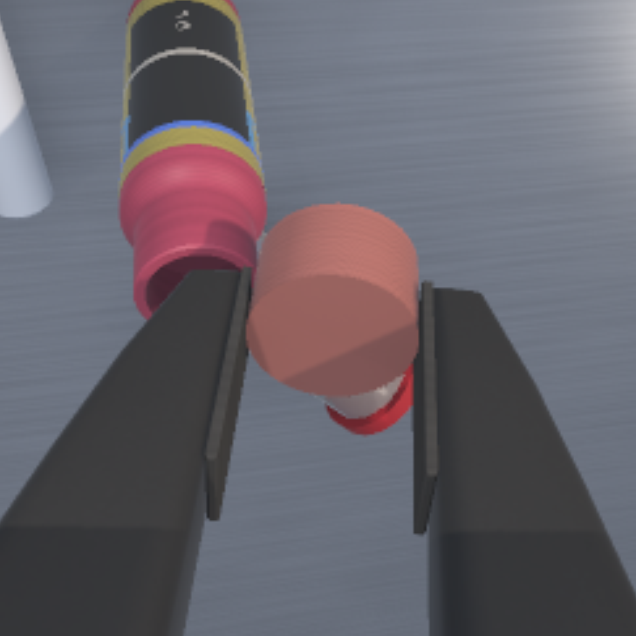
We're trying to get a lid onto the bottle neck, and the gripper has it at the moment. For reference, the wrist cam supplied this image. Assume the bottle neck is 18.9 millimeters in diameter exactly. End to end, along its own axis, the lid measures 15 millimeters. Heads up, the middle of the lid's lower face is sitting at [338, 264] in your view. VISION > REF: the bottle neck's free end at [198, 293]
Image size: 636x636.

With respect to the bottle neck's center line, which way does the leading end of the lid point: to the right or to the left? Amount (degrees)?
11.5 deg right

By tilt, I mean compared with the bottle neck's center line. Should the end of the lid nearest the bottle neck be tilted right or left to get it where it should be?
left

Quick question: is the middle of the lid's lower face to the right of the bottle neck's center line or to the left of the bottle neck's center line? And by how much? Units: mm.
20.7 mm right

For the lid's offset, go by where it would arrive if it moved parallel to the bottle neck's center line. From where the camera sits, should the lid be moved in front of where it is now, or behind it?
behind
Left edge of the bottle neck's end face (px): [134, 302]
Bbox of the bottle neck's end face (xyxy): [133, 245, 261, 337]
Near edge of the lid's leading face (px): [335, 202]
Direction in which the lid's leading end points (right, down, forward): [0.02, -0.63, 0.77]
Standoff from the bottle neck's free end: 6.2 mm
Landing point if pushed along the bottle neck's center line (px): [332, 236]
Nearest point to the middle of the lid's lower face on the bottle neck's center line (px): [199, 323]
